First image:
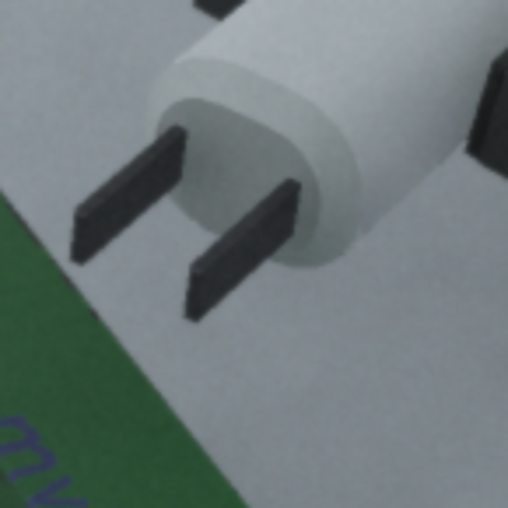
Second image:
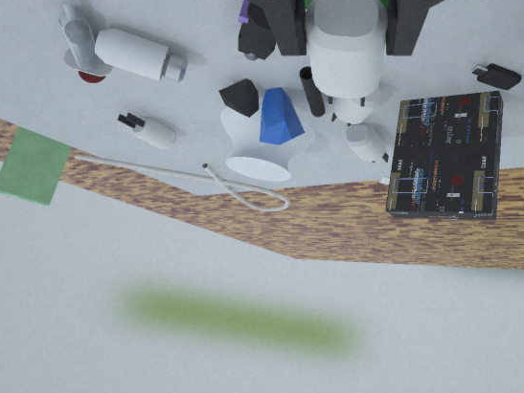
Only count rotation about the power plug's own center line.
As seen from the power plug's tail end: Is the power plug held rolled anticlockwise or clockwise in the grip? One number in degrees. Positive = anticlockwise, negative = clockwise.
-5
